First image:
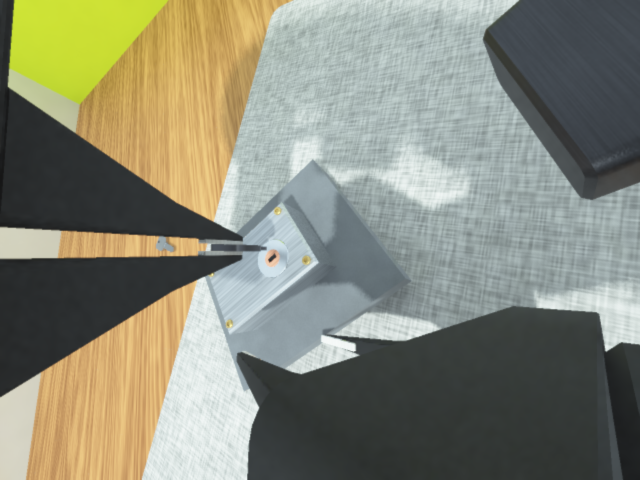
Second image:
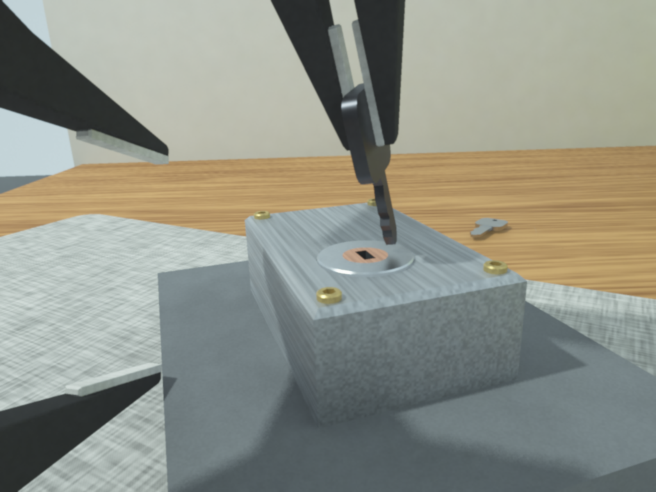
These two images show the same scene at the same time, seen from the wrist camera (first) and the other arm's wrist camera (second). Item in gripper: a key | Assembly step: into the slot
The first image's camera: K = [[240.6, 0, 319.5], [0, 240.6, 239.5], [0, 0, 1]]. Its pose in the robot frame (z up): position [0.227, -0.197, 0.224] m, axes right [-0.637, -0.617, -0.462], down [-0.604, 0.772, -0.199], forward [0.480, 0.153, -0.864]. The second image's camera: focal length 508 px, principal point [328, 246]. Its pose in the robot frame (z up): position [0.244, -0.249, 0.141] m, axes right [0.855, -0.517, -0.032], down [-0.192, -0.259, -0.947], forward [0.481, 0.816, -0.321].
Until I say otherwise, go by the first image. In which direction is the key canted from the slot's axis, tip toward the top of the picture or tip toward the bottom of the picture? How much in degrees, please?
Up, 7°

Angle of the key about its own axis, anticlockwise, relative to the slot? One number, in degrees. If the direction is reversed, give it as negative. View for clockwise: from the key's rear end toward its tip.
-39

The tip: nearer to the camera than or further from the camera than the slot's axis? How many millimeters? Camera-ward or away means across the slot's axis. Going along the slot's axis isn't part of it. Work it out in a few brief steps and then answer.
The first image: tip at [265, 248], slot at [272, 258]
The second image: tip at [391, 243], slot at [365, 255]
Let g be the gap along the axis, d the offset away from the first image's camera, and s the offset downward in the first image
s ≈ -5.3 mm
In the first image it looks 5.8 mm out along the axis: 0.64 g + 0.77 d + 0.02 s = 5.8
In the second image it looks 3.2 mm out along the axis: 0.94 g + 0.31 d + 0.15 s = 3.2
Solving: g = 2.4 mm, d = 5.7 mm
So: Further, 5.7 mm

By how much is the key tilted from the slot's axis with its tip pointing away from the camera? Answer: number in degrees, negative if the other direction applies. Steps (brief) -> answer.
If it were straight, the key would be seen about 42° from end-on
It's seen about 30° from end-on
Its rear end leans 42 - 30 = 12° nearer to the camera, so its tip points further from the camera
So: +12
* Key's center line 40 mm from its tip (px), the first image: [226, 247]
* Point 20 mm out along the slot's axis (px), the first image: [251, 253]
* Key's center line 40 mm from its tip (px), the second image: [361, 97]
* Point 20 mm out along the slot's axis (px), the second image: [364, 182]
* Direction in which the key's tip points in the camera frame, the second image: [0.24, 0.88, 0.42]
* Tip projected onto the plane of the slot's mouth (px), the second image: [391, 251]
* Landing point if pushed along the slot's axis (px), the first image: [267, 249]
